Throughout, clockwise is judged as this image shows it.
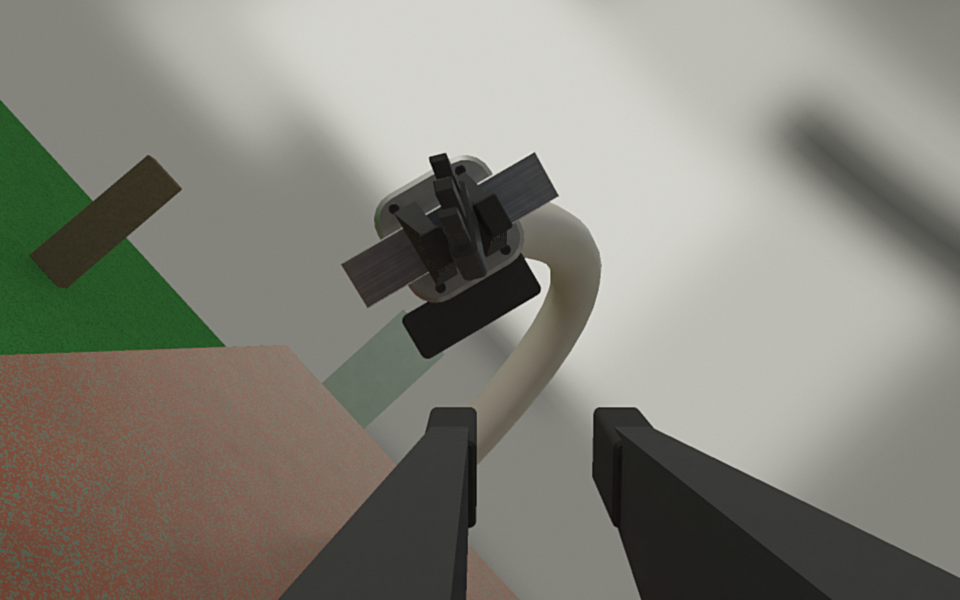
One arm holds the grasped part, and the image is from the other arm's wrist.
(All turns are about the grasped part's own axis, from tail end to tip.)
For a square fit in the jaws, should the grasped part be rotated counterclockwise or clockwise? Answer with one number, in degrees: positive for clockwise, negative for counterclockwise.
-19
